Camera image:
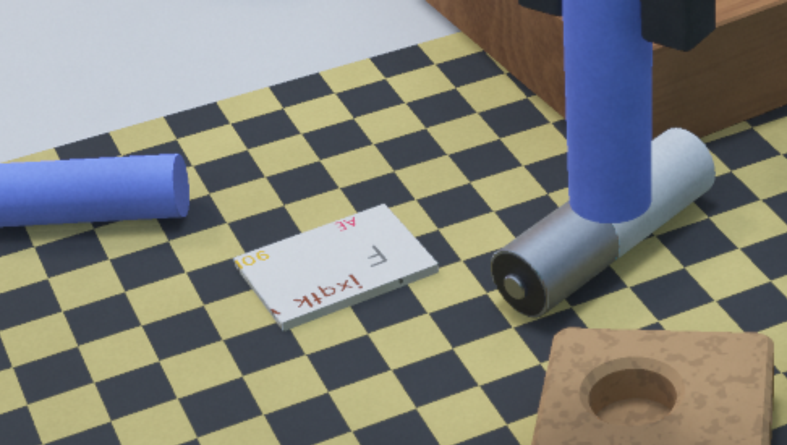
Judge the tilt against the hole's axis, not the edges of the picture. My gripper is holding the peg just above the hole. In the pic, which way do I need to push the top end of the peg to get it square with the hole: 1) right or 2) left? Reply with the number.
2
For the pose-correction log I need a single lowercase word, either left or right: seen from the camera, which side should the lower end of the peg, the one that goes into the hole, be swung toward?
right
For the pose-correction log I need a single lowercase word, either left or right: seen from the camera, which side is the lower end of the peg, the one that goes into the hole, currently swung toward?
left
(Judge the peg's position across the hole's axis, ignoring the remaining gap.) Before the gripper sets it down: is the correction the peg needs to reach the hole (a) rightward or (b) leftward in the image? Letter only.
a
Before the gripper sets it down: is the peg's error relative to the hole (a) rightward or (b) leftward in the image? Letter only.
b
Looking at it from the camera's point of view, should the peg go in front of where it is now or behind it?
front
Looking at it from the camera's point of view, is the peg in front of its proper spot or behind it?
behind
